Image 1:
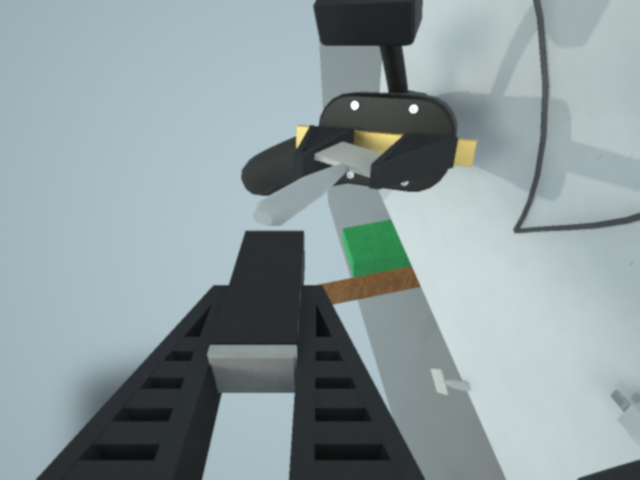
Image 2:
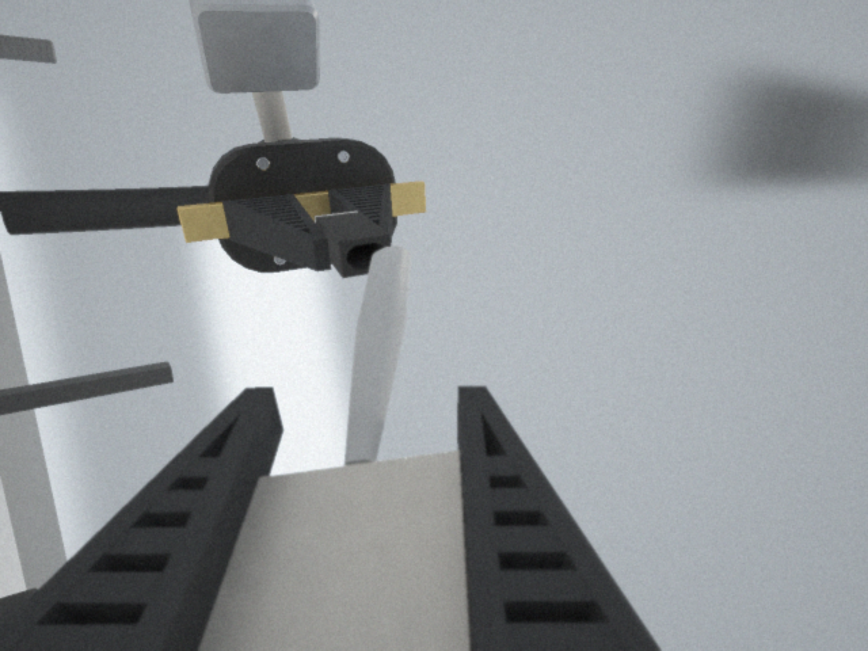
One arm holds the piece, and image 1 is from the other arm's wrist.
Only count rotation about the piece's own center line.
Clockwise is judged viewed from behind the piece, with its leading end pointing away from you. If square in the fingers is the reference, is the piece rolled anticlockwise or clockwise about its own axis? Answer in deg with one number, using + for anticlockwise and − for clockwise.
11

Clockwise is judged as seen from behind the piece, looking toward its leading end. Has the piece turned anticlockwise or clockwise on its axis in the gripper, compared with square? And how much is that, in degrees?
11 deg anticlockwise

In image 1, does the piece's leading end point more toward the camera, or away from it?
Toward
